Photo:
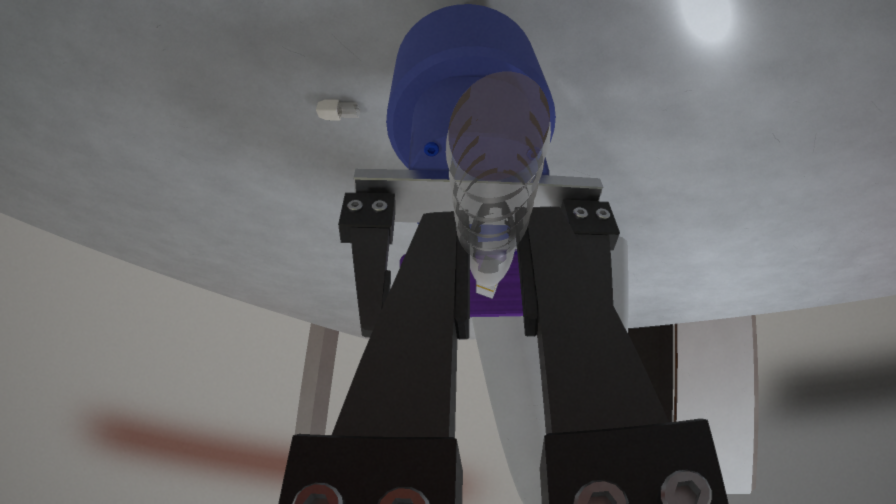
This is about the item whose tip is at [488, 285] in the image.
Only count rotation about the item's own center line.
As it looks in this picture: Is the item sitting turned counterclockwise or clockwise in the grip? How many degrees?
23° clockwise

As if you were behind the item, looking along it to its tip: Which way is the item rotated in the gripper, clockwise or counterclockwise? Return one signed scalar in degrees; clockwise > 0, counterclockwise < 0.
+23

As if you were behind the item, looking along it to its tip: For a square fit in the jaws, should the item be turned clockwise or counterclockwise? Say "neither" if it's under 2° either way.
Counterclockwise
